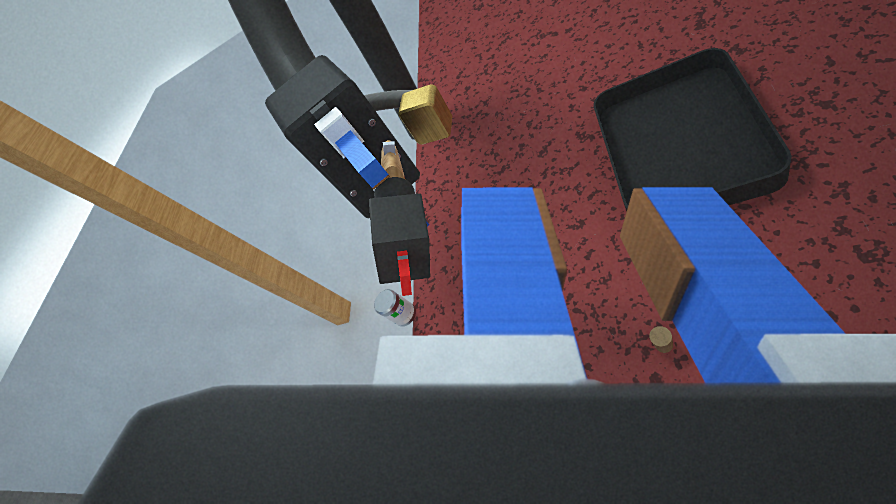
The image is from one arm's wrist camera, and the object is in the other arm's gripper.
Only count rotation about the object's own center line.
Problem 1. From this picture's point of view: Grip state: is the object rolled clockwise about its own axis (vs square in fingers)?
yes
